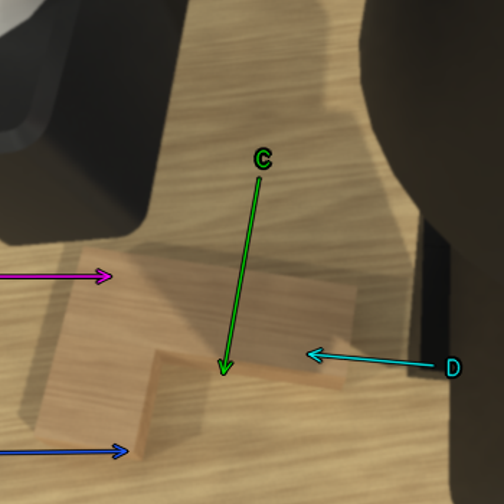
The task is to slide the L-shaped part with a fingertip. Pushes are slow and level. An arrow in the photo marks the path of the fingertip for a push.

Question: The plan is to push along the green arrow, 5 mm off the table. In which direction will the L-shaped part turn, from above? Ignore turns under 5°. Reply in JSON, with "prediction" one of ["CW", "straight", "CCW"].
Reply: {"prediction": "CW"}
